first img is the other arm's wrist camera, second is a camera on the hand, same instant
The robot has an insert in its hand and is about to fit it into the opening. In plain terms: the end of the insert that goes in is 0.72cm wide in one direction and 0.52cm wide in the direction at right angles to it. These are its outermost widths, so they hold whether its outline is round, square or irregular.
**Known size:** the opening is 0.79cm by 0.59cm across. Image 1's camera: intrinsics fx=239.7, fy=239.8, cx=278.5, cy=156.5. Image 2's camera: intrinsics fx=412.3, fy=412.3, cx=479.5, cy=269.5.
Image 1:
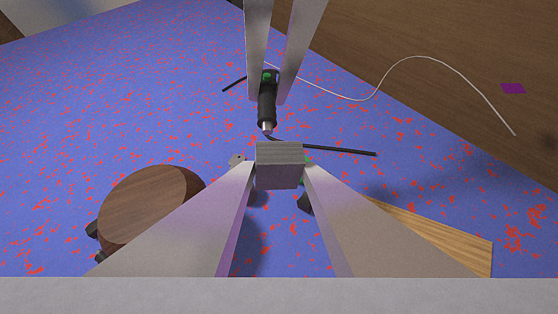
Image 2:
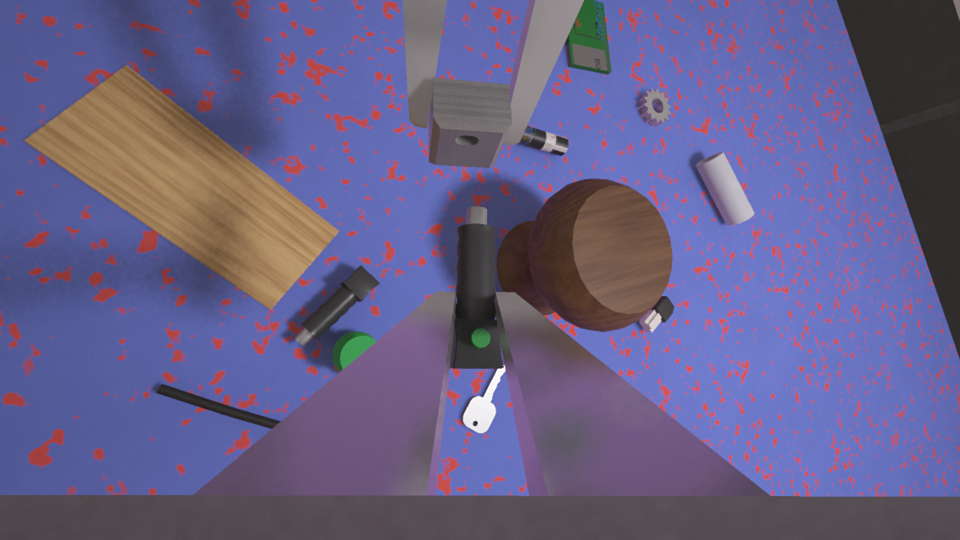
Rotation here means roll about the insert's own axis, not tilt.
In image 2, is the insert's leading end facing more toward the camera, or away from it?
Away
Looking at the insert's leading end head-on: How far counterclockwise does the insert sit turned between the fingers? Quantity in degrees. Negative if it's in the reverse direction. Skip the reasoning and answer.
8
